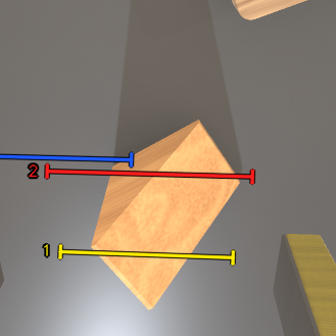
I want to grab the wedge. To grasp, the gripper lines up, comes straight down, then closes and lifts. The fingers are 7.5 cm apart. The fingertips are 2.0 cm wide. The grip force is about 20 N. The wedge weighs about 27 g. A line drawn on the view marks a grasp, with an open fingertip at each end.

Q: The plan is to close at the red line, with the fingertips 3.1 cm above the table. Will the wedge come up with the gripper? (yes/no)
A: no
